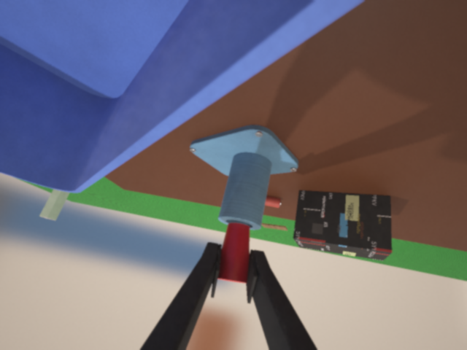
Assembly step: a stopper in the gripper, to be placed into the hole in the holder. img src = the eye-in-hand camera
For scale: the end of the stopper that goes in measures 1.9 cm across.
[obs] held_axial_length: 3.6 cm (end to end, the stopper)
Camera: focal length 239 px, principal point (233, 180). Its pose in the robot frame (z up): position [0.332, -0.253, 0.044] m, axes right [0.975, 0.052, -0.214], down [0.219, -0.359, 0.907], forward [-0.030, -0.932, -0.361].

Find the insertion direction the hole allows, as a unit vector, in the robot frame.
[0.00, 0.00, -1.00]
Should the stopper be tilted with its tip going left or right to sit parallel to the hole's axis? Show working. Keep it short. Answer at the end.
Tip at (238, 226)
30 mm back along its center line: (232, 271)
If it were straight, that would be at (229, 270)
The difference has a component of 3.2 px right
At about 1.54 px/mm, that's 3.2 / 1.54 = 2.1 mm
Its tail end leans asin(2.1 / 30) = 4° that way, so its tip points left
Answer: right
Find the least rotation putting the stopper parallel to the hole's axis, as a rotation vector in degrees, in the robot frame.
[3, -4, 0]
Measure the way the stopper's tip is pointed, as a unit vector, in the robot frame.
[-0.07, -0.06, -1.00]
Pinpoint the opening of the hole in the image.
(239, 223)
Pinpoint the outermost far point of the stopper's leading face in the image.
(238, 228)
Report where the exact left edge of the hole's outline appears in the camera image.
(225, 220)
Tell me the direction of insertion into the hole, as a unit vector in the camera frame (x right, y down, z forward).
[0.21, -0.91, 0.36]
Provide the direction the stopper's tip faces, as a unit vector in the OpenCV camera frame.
[0.14, -0.90, 0.41]
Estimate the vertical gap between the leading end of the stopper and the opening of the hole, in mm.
1.8 mm
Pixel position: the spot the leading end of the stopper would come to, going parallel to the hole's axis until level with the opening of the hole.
(239, 223)
